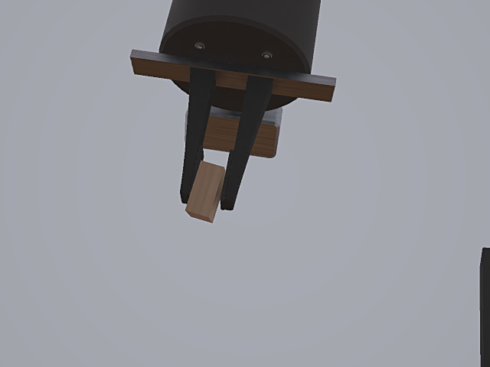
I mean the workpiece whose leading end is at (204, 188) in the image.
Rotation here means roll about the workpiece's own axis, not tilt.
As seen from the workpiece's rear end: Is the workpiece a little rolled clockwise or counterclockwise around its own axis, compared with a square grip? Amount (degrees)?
8° counterclockwise
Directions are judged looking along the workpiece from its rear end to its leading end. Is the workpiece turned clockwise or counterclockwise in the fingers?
Counterclockwise
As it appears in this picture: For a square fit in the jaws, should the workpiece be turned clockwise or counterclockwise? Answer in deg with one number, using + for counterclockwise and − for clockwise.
8
